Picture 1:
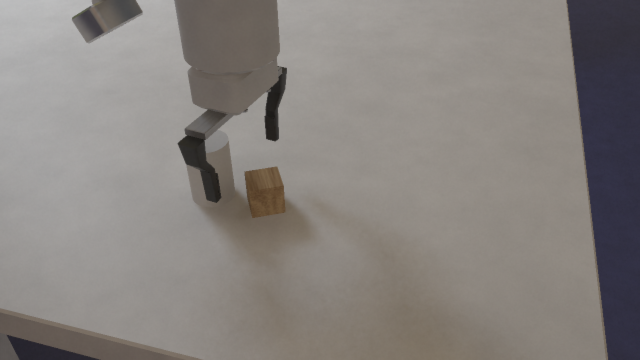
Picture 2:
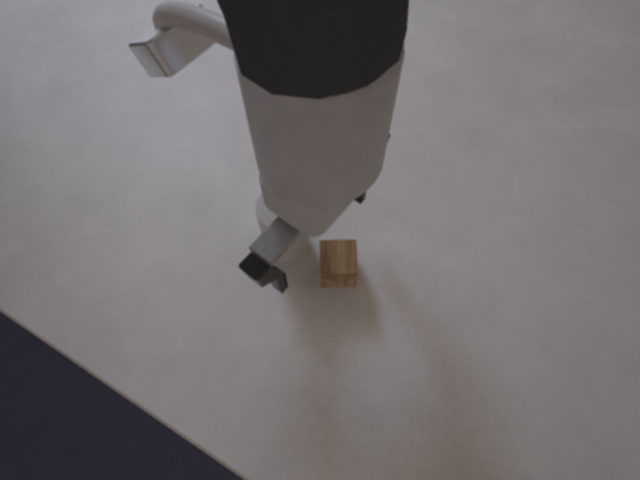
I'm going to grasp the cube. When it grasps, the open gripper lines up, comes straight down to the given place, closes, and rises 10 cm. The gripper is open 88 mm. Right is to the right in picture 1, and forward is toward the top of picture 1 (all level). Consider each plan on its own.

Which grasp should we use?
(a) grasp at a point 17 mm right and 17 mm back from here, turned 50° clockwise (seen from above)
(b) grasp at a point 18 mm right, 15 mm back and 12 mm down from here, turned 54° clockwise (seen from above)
(b)
